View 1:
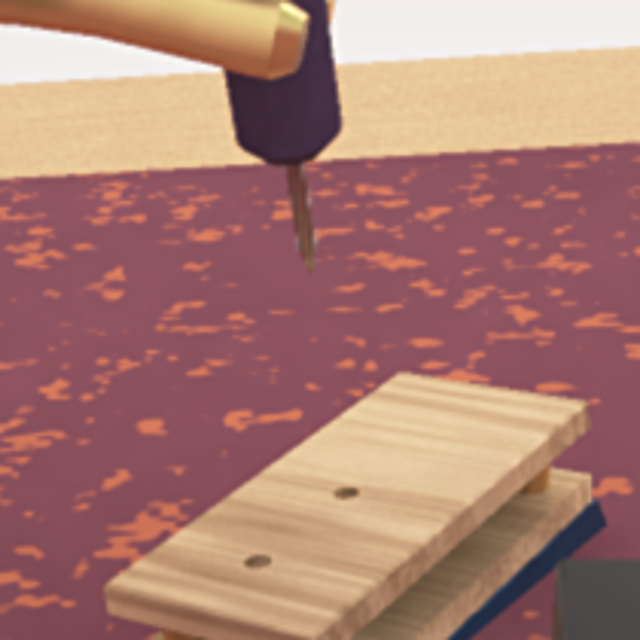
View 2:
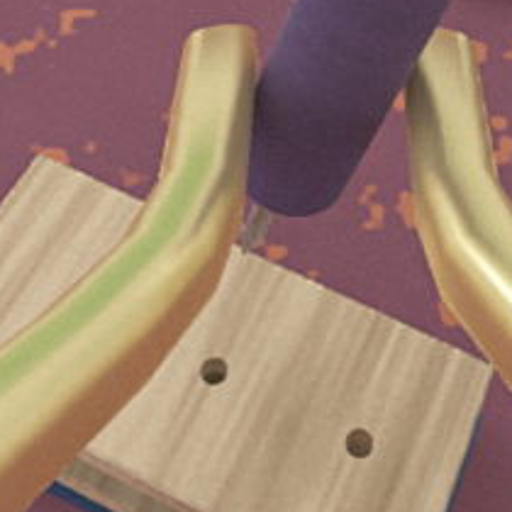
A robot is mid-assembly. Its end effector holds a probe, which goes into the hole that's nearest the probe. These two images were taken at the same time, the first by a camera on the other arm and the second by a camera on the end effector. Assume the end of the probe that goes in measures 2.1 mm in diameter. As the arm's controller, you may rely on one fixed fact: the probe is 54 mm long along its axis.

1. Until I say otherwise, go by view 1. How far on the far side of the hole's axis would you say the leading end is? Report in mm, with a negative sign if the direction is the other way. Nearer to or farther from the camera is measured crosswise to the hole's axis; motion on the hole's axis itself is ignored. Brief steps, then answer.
View 1: leading end at (311, 273), hole at (345, 492)
View 2: leading end at (243, 253), hole at (214, 371)
Let g be the gap along the axis, d the offset away from view 1's camera, and s the offset to the right in view 1
s ≈ -1.2 mm
In view 1 it looks 23.1 mm out along the axis: 0.9 g + 0.44 d = 23.1
In view 2 it looks 2.3 mm across the axis (right is positive): -0.99 d - 0.15 s = 2.3
Solving: g = 26.7 mm, d = -2.1 mm
=> -2.1
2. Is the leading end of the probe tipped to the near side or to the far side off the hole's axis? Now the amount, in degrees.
Far side, 13°
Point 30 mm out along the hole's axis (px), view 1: (319, 235)
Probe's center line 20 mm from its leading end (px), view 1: (283, 96)
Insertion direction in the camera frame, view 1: [0.10, 0.86, 0.50]
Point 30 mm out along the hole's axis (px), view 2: (219, 226)
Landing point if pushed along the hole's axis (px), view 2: (235, 378)
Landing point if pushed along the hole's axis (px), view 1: (335, 502)
